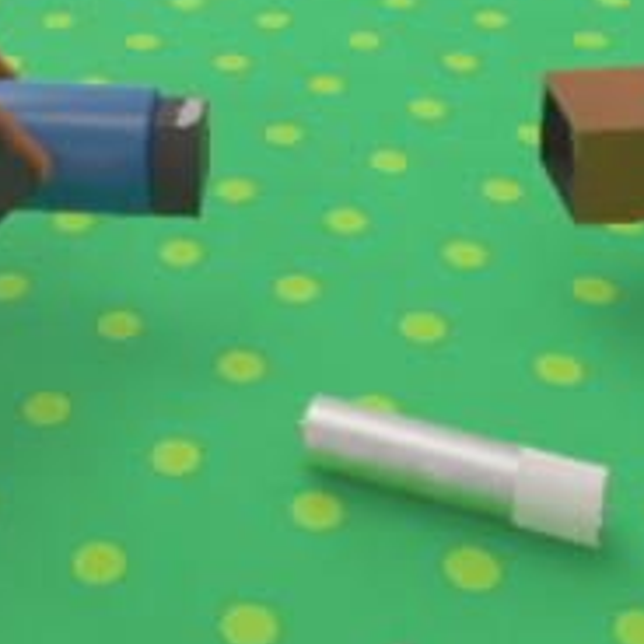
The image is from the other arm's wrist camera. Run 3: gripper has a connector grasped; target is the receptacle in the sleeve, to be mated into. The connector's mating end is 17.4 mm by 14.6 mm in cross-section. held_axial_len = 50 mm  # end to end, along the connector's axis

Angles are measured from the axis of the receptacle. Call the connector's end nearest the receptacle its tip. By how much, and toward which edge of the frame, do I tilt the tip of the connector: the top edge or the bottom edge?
5.2° toward the top edge
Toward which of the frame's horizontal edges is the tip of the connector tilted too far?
Toward the bottom edge
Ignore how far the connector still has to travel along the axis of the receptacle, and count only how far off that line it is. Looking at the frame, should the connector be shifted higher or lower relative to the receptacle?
Lower
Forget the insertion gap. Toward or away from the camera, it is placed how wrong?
Too much toward the camera
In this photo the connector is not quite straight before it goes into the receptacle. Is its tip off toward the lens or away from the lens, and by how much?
Toward the lens, 9.4°
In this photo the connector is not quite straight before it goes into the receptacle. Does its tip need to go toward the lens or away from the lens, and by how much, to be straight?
Away from the lens, 9.4°
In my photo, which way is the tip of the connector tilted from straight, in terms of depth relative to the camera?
Toward the camera
